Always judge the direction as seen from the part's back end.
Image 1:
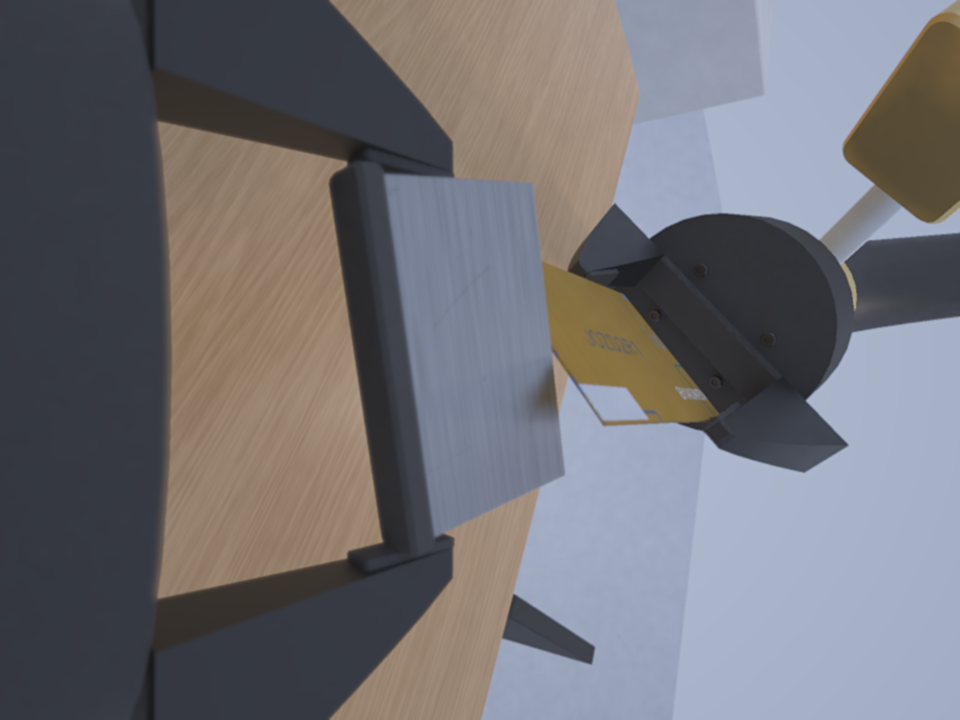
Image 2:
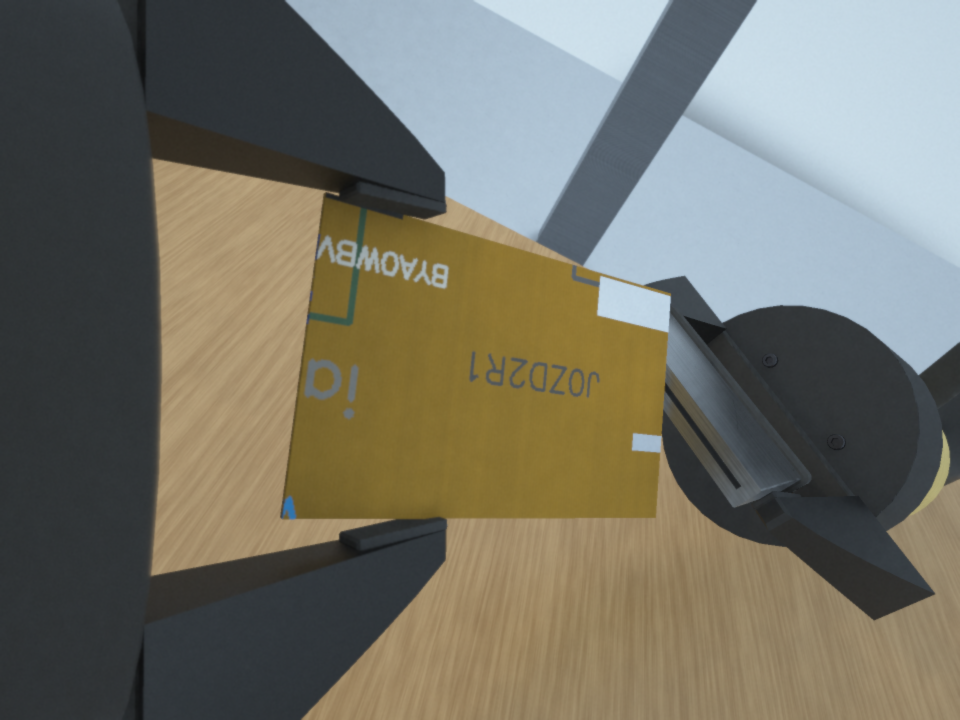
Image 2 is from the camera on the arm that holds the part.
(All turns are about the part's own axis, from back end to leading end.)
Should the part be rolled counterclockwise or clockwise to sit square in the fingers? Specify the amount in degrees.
Clockwise, 2 degrees
